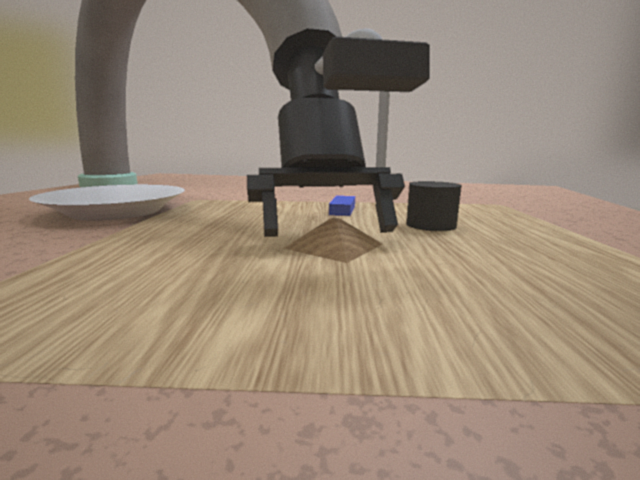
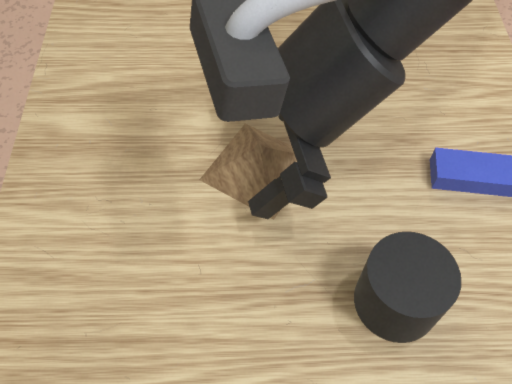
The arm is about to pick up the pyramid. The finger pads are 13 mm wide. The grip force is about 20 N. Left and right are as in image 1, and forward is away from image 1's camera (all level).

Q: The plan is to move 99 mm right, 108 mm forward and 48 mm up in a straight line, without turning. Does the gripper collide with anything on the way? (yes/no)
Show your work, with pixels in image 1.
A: Path of the gripper's tip: (331, 231) to (428, 159)
Height above the table: 15 mm to 63 mm
After 61 mm, a finger hits the cylinder at (425, 186).
Answer: yes
